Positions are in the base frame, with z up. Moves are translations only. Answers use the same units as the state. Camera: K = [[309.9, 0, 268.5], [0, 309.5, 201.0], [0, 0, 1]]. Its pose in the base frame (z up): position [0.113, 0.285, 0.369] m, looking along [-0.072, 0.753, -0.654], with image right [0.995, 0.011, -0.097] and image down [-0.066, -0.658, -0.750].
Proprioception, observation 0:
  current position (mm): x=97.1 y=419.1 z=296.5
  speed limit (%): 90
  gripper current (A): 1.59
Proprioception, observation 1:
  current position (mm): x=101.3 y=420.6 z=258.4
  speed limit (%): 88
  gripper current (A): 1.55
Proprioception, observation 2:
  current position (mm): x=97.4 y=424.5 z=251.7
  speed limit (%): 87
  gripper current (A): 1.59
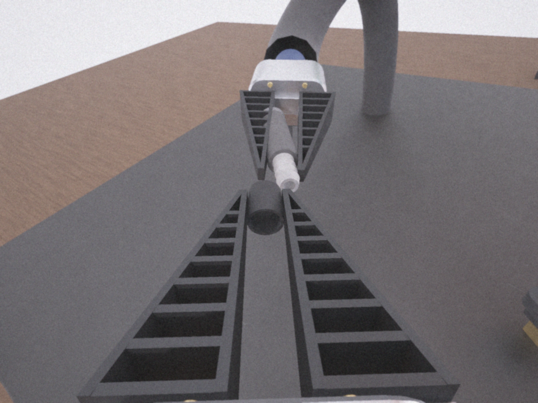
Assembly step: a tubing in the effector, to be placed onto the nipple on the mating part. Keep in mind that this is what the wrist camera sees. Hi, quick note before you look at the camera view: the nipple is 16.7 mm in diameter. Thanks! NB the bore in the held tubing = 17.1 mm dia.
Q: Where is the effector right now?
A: x=97.4 y=424.5 z=251.7
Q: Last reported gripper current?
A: 1.59 A
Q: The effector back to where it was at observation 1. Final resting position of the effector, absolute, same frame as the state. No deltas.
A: x=101.3 y=420.6 z=258.4
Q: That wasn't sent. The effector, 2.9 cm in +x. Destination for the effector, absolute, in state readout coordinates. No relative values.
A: x=126.4 y=424.5 z=251.7
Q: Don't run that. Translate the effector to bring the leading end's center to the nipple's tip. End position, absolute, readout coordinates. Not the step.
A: x=112.5 y=448.7 z=236.9
